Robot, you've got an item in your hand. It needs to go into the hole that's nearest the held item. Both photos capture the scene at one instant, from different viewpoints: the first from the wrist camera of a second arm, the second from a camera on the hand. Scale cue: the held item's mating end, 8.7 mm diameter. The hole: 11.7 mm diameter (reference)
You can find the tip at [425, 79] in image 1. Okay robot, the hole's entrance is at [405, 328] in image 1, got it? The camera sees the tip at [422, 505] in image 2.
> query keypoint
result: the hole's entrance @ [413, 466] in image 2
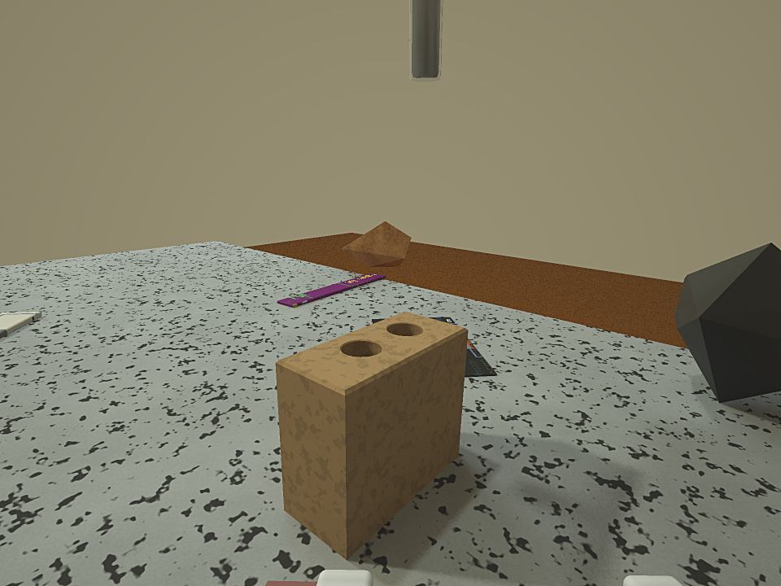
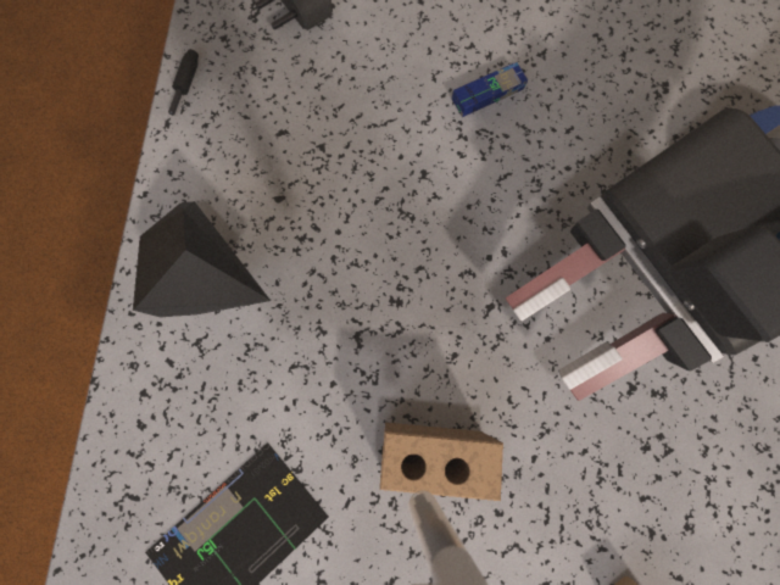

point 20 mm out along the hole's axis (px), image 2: [416, 476]
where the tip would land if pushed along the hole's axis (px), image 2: [409, 460]
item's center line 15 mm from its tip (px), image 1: [426, 16]
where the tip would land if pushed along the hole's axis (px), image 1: [415, 329]
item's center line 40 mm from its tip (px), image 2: [447, 559]

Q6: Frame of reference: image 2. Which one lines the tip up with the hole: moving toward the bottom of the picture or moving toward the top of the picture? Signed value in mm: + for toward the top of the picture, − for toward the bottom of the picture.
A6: -3

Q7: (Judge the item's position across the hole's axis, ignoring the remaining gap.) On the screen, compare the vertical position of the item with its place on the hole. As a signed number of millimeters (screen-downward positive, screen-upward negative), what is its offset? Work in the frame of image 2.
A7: -3 mm

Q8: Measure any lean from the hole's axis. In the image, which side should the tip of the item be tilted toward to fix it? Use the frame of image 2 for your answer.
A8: Right

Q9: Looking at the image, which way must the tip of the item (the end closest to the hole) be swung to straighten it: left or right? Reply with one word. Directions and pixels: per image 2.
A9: right
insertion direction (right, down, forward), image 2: [-0.02, 0.18, 0.98]
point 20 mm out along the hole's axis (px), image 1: [407, 267]
